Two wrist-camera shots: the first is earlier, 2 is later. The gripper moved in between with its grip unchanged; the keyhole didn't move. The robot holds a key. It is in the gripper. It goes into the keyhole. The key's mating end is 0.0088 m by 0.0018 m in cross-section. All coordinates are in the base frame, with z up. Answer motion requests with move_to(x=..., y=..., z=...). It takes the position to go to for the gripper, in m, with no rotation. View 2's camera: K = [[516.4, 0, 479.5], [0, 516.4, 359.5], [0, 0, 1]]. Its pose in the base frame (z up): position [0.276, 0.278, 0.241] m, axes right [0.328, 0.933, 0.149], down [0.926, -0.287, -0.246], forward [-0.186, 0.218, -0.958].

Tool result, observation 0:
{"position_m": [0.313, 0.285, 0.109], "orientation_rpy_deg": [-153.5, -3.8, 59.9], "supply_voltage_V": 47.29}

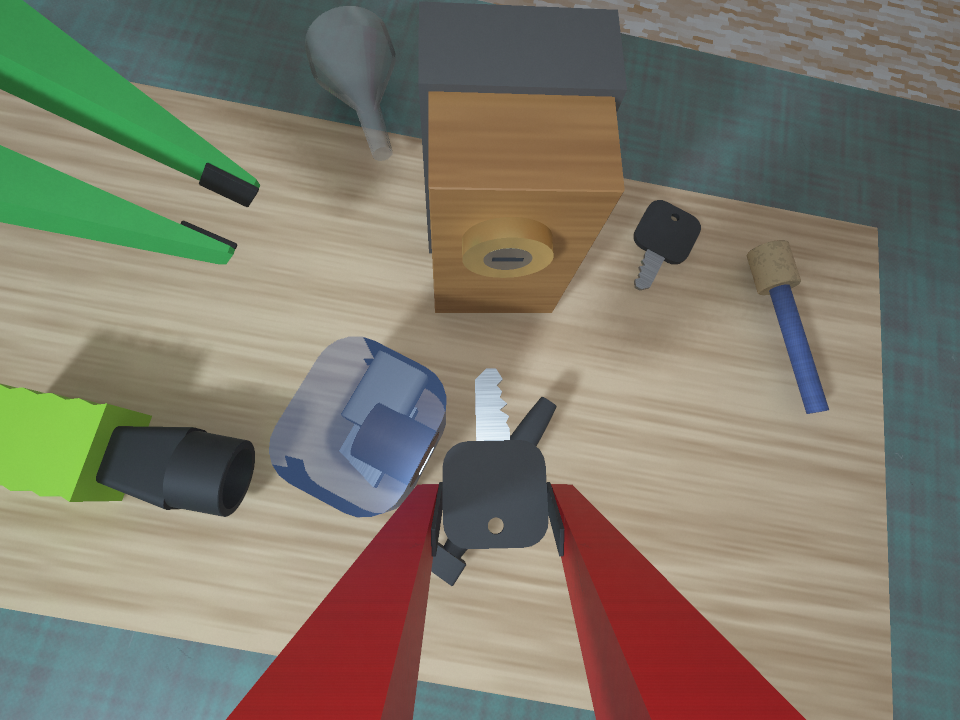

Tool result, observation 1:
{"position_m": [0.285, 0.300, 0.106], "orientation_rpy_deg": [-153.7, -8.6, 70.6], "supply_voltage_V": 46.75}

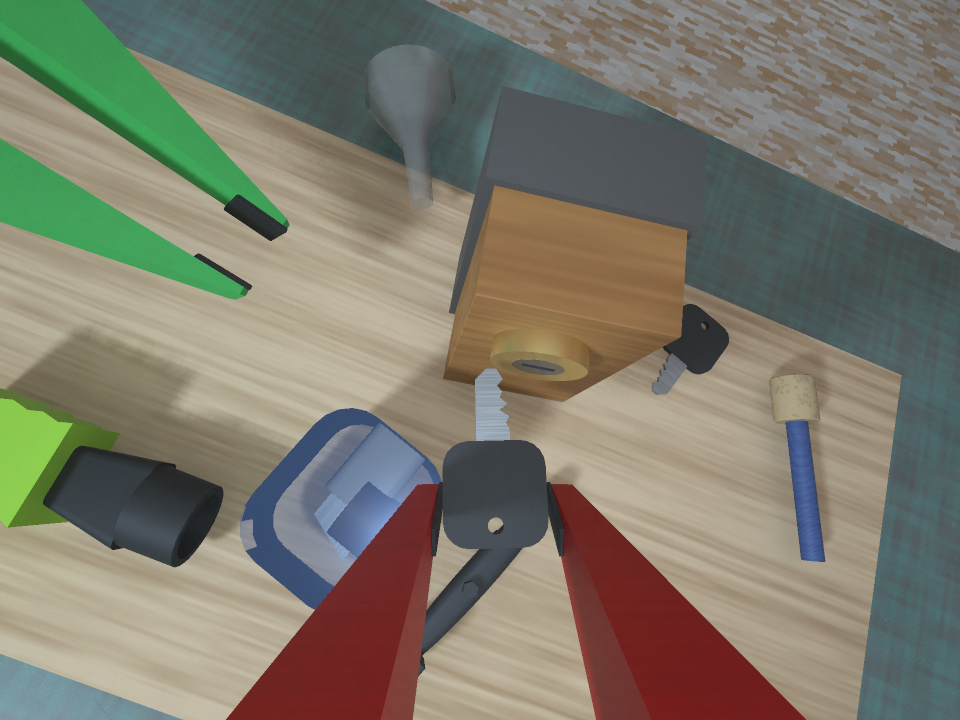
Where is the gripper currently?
[0.285, 0.300, 0.106]

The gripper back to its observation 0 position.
move_to(x=0.313, y=0.285, z=0.109)

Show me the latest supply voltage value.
46.75 V
